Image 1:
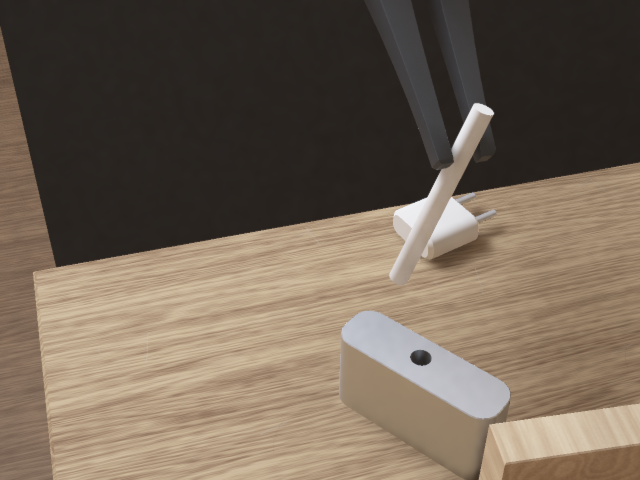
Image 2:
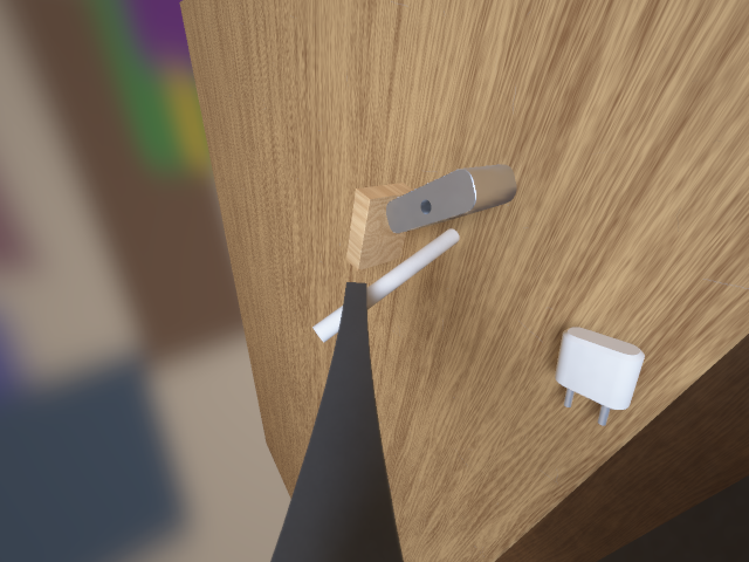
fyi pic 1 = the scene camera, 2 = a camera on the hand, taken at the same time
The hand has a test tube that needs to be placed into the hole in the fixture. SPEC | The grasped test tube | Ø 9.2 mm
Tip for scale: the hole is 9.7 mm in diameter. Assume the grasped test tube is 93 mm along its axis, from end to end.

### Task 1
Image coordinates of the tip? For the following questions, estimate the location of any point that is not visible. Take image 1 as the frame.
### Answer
(397, 279)
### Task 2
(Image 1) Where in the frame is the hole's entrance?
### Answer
(421, 357)
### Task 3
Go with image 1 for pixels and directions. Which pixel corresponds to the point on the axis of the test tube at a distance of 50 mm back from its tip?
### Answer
(441, 193)
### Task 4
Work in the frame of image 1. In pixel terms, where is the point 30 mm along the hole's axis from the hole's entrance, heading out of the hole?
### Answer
(426, 310)
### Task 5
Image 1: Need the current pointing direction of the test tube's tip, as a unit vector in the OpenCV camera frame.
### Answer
[-0.34, 0.78, 0.52]
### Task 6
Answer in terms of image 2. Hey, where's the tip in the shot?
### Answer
(453, 235)
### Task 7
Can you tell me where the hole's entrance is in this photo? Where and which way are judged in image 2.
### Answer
(425, 207)
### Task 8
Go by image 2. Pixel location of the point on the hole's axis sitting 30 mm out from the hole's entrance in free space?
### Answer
(392, 213)
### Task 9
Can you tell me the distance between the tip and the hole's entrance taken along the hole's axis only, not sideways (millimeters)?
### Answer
14.3 mm
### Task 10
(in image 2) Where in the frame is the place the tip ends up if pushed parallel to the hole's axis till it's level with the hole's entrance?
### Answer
(469, 230)
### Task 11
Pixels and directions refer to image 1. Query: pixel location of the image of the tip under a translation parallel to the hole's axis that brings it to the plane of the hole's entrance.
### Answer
(396, 301)
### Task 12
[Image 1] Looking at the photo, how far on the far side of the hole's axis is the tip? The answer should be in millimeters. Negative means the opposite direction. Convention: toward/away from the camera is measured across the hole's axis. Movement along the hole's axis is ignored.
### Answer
34.5
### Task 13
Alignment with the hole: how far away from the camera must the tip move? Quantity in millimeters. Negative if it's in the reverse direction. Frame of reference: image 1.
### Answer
-34.5
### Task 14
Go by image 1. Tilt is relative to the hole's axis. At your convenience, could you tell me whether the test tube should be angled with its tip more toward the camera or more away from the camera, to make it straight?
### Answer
Away
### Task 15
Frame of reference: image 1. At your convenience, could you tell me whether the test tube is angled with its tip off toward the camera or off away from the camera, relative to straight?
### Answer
Toward
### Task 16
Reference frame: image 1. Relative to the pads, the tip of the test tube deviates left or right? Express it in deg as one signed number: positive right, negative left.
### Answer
-21
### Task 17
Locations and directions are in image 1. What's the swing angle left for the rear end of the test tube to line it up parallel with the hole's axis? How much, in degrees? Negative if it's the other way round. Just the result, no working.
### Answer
18
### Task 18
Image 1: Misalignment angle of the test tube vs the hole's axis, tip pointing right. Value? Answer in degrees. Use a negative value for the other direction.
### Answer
-18
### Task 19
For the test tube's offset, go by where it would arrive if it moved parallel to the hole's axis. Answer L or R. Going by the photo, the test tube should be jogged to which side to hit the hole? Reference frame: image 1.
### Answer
R
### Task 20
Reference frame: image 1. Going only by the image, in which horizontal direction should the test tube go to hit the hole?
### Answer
Rightward
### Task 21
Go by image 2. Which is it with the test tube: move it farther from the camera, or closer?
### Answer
Move it farther from the camera, 30.9 mm.
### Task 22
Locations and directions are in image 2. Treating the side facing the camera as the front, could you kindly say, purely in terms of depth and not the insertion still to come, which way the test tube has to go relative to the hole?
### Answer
Toward the back
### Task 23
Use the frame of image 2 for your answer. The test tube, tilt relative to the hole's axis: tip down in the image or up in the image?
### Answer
up
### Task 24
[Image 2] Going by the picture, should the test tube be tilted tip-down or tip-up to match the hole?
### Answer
tip-down
